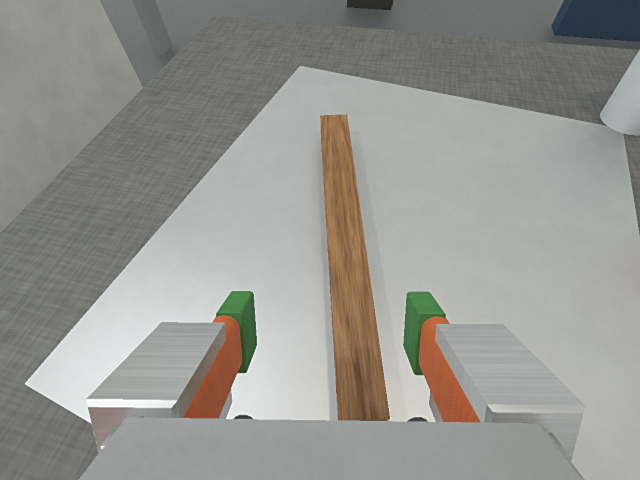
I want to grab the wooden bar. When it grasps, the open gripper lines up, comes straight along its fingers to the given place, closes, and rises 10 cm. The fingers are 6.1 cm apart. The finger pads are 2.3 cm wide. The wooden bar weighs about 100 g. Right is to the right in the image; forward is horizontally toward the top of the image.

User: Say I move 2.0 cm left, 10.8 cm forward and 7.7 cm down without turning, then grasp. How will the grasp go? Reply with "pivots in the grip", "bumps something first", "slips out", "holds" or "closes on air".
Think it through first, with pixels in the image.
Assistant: Open fingertips: (264, 224) and (341, 224)
Their height above the table: 1.5 cm
Way in: a finger hits the wooden bar at (344, 250).
Answer: bumps something first
